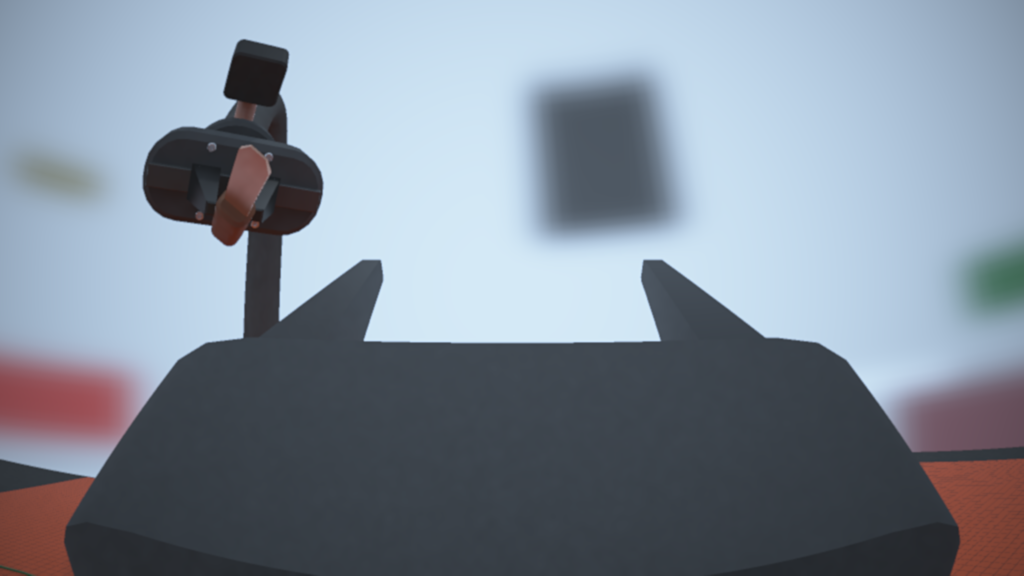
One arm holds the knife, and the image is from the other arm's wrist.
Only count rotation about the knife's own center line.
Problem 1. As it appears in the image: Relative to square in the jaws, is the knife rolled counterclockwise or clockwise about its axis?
Clockwise

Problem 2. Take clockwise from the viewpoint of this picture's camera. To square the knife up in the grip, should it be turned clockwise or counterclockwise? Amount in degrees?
Counterclockwise, 31 deg

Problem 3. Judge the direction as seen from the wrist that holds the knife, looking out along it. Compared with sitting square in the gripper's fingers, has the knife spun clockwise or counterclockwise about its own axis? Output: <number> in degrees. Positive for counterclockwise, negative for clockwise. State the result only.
31
